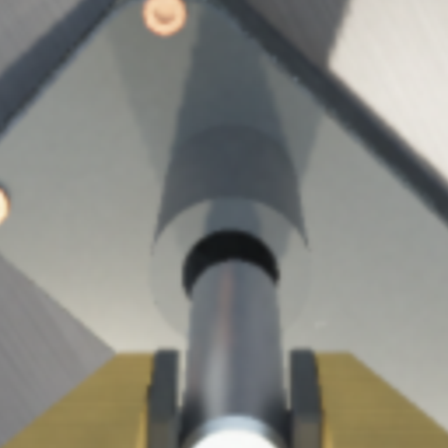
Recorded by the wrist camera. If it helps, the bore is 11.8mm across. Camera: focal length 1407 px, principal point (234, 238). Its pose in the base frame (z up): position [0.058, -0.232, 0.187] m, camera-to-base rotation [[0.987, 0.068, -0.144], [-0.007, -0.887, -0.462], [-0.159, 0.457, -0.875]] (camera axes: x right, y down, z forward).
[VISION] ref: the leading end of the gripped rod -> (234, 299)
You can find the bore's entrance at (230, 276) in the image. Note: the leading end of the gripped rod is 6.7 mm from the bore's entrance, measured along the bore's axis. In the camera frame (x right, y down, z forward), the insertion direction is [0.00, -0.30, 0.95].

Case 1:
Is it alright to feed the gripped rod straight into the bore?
Yes. It's lined up and straight, so slide it straight in.
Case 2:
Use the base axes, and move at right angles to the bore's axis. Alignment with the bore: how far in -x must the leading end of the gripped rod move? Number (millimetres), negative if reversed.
1
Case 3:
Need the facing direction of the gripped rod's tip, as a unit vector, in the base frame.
[-0.16, -0.17, -0.97]
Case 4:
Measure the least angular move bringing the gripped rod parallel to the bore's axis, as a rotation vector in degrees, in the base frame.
[0, 0, 0]
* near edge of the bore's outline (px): (230, 229)
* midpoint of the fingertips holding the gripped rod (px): (234, 412)
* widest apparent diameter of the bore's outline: 98 px
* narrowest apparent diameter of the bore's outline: 92 px
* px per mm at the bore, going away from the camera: 7.9
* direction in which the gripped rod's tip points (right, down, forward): [0.00, -0.31, 0.95]
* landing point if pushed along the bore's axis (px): (234, 280)
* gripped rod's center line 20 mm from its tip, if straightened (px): (234, 367)
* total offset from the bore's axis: 1 mm
